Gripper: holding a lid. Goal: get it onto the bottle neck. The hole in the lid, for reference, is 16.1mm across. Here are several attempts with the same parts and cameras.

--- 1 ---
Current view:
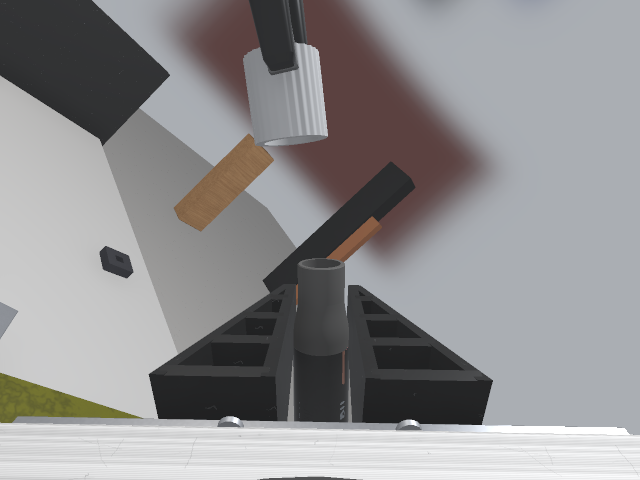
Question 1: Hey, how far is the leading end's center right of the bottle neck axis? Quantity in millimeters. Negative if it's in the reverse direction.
-8.8
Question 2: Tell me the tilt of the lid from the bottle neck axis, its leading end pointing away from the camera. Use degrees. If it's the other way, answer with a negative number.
-2
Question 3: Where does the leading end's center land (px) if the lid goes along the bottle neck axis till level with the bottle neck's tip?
[293, 263]
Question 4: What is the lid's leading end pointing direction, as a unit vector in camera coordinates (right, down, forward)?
[0.12, 0.98, 0.16]

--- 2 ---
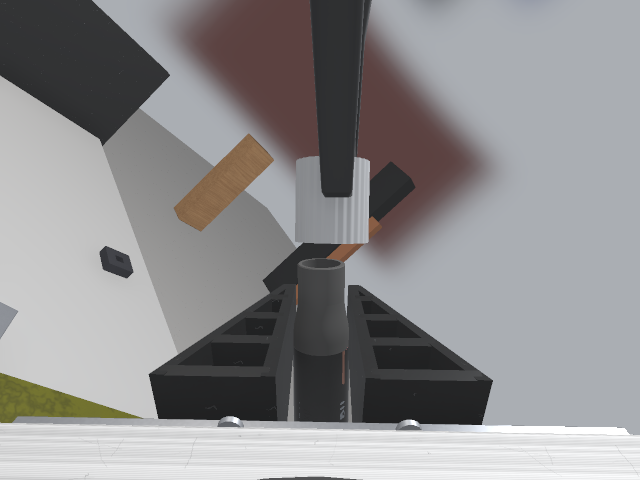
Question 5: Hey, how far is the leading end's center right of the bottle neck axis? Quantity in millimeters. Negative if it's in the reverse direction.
3.1
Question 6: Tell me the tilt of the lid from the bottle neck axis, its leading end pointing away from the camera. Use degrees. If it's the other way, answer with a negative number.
-8
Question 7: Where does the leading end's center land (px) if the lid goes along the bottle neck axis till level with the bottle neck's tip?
[331, 267]
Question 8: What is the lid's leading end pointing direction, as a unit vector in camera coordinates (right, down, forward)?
[-0.02, 1.00, 0.05]

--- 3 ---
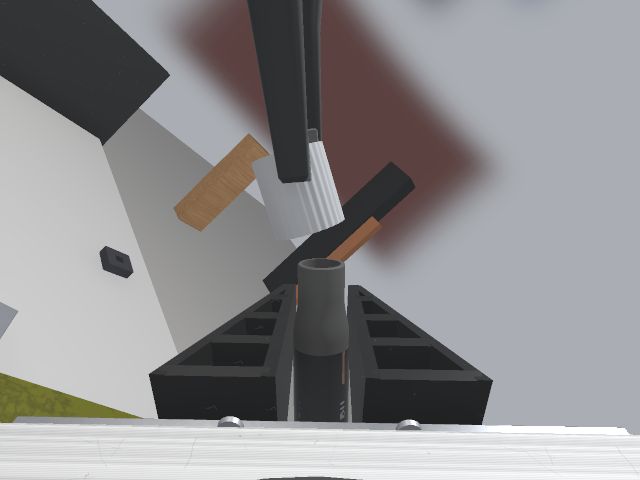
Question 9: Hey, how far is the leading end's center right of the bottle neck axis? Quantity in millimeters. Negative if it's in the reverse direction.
-3.4
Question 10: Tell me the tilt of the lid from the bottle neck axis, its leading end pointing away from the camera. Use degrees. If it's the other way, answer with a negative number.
0
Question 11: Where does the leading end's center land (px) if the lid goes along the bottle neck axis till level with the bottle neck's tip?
[310, 264]
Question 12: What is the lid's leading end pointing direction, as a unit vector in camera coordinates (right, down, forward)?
[0.29, 0.94, 0.18]

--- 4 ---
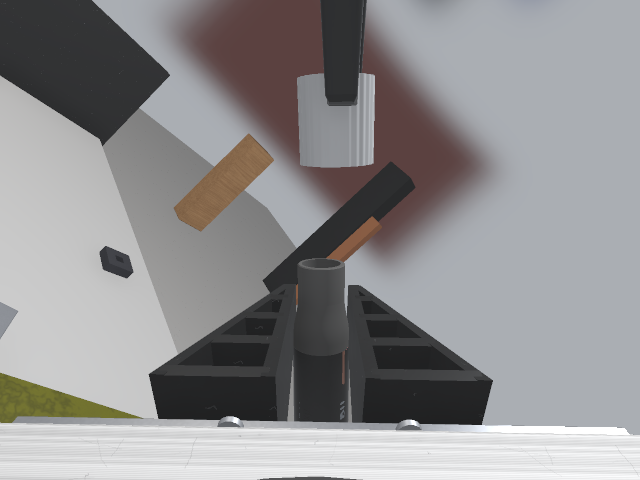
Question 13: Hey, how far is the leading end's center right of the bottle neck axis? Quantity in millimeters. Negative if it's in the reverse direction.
4.5
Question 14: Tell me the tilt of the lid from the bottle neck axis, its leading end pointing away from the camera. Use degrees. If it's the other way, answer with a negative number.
7
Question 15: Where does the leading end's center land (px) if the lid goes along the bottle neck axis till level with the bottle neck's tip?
[335, 263]
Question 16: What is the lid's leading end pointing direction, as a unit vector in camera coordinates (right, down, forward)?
[0.02, 0.95, 0.30]

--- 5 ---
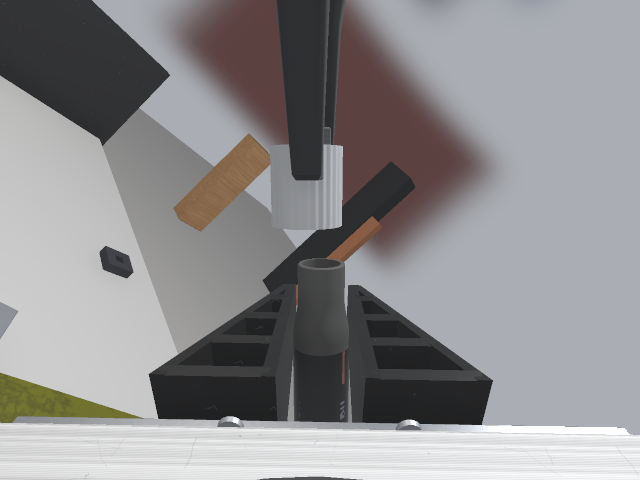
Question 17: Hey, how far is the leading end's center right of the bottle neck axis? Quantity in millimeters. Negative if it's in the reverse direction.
-4.4
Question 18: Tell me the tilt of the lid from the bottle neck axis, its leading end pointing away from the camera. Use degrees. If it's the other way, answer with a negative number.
0
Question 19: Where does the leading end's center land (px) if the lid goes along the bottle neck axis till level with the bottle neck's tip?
[307, 262]
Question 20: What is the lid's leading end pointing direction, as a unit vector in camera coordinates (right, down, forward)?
[0.00, 0.98, 0.18]
